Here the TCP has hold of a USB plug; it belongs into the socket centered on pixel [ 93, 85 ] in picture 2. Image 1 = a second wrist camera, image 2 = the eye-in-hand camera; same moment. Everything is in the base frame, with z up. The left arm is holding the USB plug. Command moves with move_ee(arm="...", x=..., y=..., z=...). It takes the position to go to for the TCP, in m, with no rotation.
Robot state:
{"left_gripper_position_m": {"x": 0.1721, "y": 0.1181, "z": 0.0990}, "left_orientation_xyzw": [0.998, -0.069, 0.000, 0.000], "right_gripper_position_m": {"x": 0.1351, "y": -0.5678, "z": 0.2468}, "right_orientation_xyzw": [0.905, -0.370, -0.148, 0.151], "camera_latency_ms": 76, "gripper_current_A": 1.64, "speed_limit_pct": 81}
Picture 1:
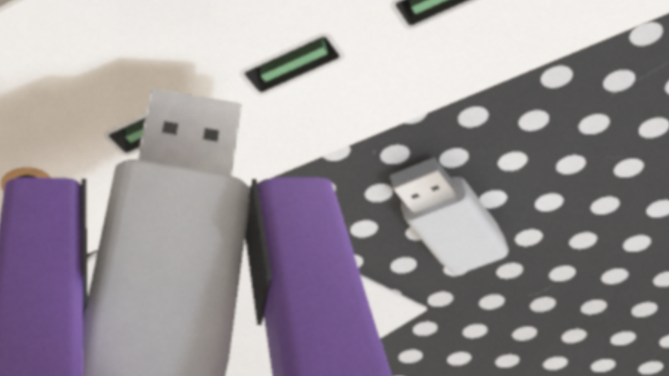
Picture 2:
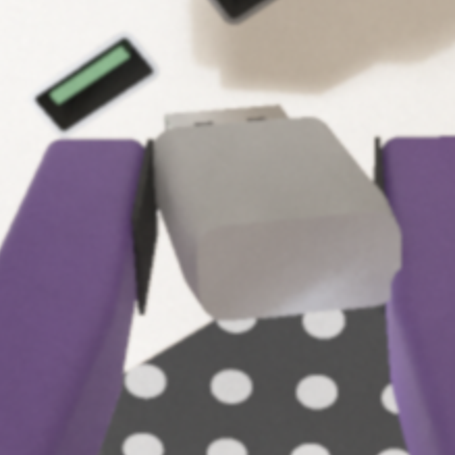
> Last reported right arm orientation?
[0.905, -0.370, -0.148, 0.151]
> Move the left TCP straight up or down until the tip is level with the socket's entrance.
move_ee(arm="left", x=0.1721, y=0.1181, z=0.0906)
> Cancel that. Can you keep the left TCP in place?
move_ee(arm="left", x=0.1721, y=0.1181, z=0.0990)
